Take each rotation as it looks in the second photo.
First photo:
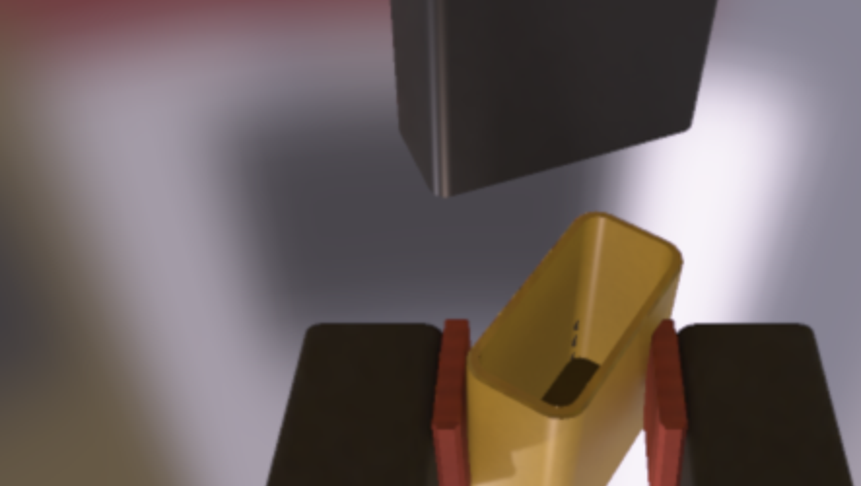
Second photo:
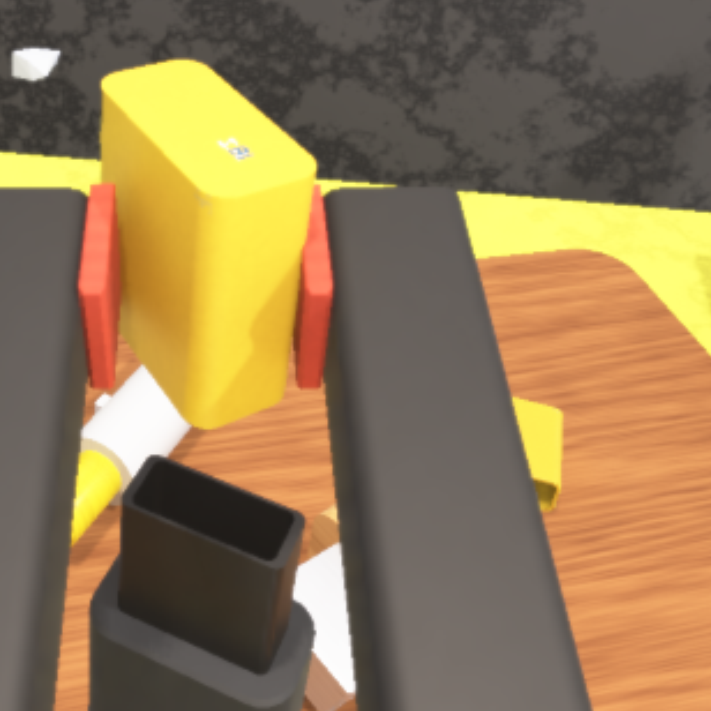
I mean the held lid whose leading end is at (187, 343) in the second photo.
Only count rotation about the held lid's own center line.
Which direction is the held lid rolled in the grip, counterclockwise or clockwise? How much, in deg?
counterclockwise, 30 degrees
